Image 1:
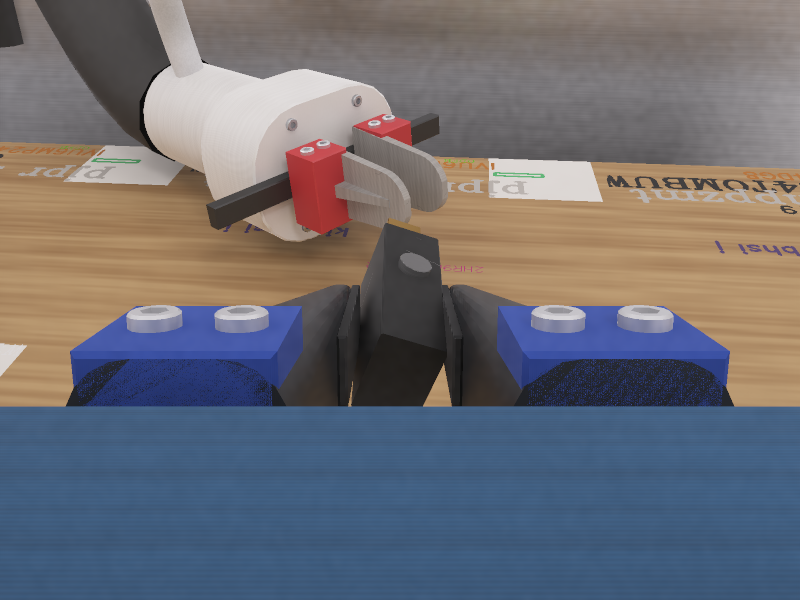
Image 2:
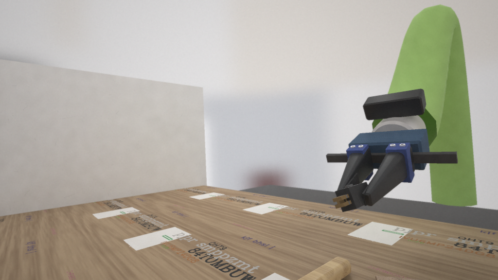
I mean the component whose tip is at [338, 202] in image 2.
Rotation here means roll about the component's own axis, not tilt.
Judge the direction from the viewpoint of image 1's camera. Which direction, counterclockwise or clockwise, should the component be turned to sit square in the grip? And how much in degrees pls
Counterclockwise, 19.6 degrees
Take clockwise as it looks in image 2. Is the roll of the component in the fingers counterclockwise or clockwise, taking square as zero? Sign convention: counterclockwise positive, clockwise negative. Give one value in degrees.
19.6
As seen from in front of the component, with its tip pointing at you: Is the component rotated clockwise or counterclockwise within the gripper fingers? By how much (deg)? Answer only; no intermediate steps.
Counterclockwise, 19.6 degrees
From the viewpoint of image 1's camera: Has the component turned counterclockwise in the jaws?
No
